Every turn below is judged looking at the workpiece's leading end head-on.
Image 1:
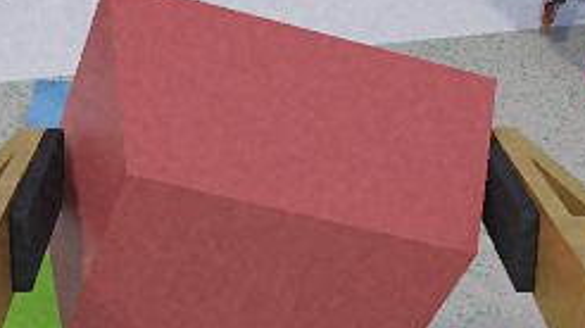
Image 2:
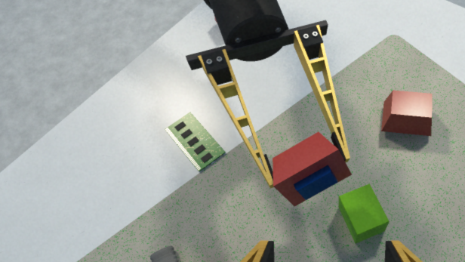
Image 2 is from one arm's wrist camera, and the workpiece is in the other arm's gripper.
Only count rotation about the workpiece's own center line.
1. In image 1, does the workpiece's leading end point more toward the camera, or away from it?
away

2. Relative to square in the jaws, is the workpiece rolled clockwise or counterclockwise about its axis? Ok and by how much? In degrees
18° counterclockwise

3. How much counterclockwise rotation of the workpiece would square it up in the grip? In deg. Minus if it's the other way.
-18
